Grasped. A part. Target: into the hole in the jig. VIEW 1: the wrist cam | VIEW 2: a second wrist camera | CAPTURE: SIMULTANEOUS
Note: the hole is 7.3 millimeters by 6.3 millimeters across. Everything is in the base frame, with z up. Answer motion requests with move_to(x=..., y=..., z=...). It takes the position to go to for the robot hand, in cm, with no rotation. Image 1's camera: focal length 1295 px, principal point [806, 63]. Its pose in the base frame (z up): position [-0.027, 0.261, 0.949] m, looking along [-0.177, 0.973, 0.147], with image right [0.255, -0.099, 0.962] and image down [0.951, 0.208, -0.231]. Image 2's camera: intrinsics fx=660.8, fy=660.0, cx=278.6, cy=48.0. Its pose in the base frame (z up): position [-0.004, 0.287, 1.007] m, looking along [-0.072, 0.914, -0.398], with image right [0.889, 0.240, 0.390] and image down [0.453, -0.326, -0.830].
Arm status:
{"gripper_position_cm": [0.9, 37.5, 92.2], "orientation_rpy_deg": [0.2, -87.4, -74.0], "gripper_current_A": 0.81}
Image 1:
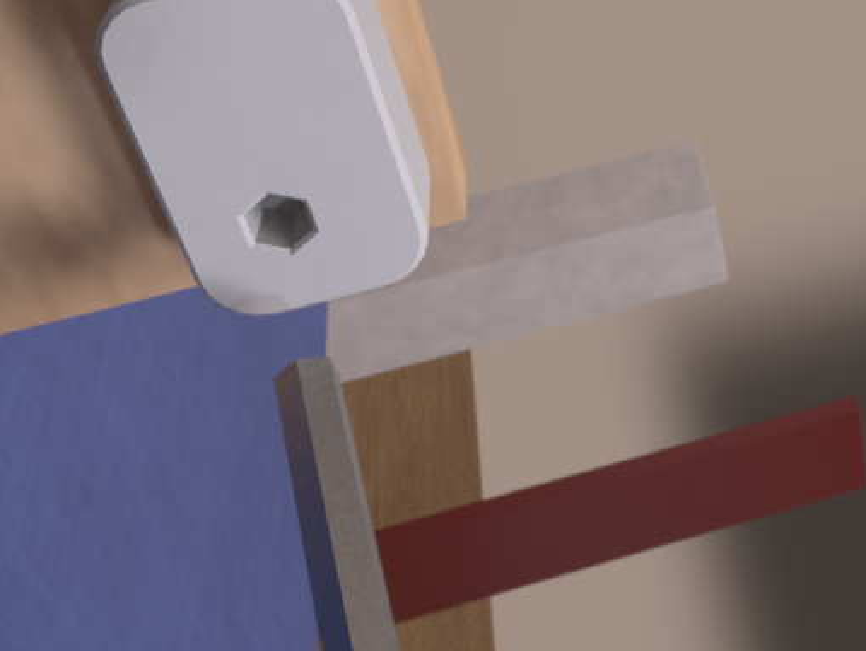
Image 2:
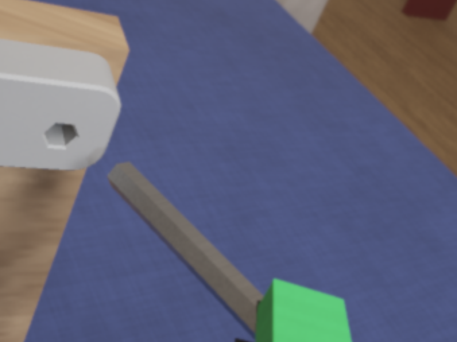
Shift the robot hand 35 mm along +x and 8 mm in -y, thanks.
move_to(x=4.4, y=36.7, z=92.2)

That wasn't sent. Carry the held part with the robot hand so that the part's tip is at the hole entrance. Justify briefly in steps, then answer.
Now at [0.9, 37.5, 92.2]
Move by [-1.6, 0.2, -0.1]
x: 0.9 - 1.6 = -0.7
y: 37.5 + 0.2 = 37.7
z: 92.2 - 0.1 = 92.1
Final answer: move_to(x=-0.7, y=37.7, z=92.1)
